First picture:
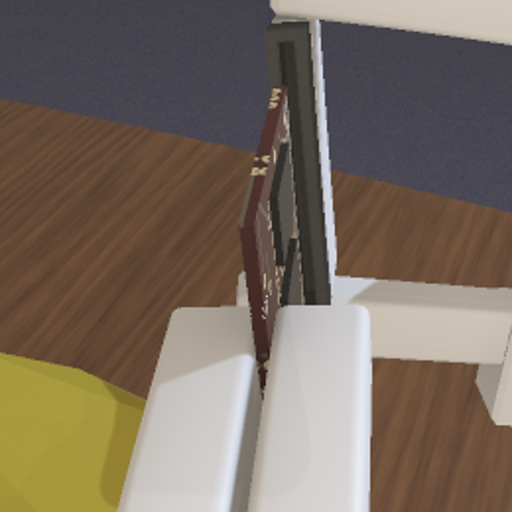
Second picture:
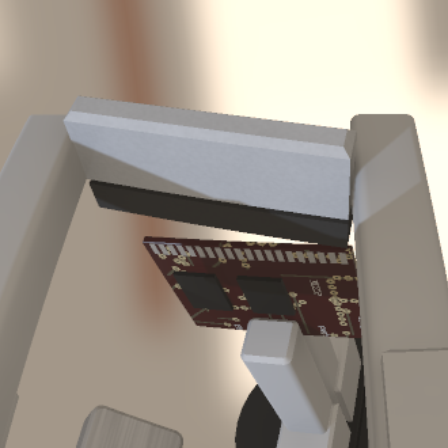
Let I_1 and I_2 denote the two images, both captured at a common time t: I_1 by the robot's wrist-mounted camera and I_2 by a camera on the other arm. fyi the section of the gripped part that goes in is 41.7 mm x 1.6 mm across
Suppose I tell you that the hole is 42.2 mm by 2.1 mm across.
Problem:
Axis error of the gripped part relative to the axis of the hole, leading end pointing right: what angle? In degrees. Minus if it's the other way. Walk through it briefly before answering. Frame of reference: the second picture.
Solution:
Leading end at (241, 244)
20 mm back along its center line: (266, 298)
If it were straight, that would be at (251, 296)
The difference has a component of 14.0 px right
At about 4.74 px/mm, that's 14.0 / 4.74 = 3.0 mm
Its tail end leans asin(3.0 / 20) = 9° that way, so its leading end points left
Final answer: -9
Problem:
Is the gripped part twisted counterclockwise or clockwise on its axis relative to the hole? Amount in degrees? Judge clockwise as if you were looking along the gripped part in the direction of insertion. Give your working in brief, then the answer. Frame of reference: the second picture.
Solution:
Across its leading end, its midline runs from (144, 238) to (350, 248)
Matched to the hole, that would run from (145, 236) to (350, 250)
So it's rolled about 2° clockwise
Final answer: Clockwise, 2°
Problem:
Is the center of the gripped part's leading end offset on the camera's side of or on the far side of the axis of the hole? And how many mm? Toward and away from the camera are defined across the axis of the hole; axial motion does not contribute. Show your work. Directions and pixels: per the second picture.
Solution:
The second picture: leading end at (241, 244), hole at (221, 214)
The first picture: leading end at (291, 221), hole at (297, 181)
Let g be the gap along the axis, d the offset away from the second picture's camera, and s the offset to the right in the second picture
s ≈ 2.6 mm
In the second picture it looks 6.2 mm out along the axis: 0.6 g - 0.8 d + 0.01 s = 6.2
In the first picture it looks 0.7 mm across the axis (right is positive): -1.0 d - 0.09 s = 0.7
Solving: g = 9.0 mm, d = -0.9 mm
Final answer: Camera's side, 0.9 mm
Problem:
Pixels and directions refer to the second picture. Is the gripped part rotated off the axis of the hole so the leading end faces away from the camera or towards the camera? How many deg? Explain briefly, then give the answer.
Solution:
Leading end at (241, 244)
20 mm back along its center line: (266, 298)
If it were straight, that would be at (251, 296)
The difference has a component of 5.7 px towards the camera
At about 4.1 px/mm, that's 5.7 / 4.1 = 1.4 mm
Its tail end leans asin(1.4 / 20) = 4° that way, so its leading end points away from the camera
Final answer: Away, 4°
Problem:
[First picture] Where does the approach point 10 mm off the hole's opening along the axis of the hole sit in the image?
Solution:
(290, 205)
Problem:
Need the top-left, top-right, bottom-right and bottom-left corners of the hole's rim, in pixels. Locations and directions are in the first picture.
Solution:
(278, 43), (293, 42), (316, 307), (302, 307)
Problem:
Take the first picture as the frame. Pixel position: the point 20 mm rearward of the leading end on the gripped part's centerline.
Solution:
(278, 305)
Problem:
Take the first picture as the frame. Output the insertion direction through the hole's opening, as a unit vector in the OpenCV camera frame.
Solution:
[0.00, -0.47, 0.89]
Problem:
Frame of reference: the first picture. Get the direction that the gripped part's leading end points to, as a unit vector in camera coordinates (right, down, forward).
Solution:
[-0.01, -0.60, 0.80]
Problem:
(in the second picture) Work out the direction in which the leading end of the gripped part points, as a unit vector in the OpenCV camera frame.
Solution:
[-0.19, -0.71, -0.68]
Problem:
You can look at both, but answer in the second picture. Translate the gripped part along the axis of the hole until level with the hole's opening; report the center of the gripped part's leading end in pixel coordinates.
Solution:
(236, 216)
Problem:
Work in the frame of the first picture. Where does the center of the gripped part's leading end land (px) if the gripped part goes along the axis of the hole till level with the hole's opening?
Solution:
(297, 198)
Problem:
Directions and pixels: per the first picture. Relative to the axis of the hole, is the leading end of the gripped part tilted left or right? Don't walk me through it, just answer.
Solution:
Left
